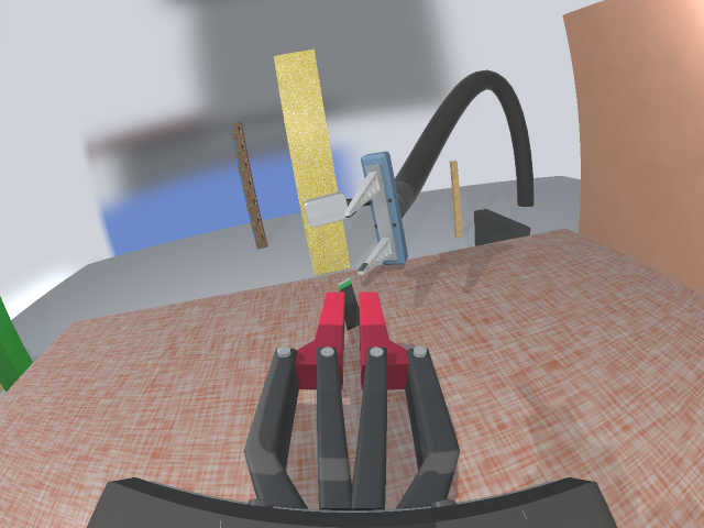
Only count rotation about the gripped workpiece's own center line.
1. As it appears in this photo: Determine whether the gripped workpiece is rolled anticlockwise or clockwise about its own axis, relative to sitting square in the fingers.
anticlockwise
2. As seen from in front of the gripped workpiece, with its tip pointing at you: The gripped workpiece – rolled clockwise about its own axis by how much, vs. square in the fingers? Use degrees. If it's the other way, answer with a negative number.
28
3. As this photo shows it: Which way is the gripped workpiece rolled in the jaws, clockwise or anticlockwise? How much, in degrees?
28 degrees anticlockwise
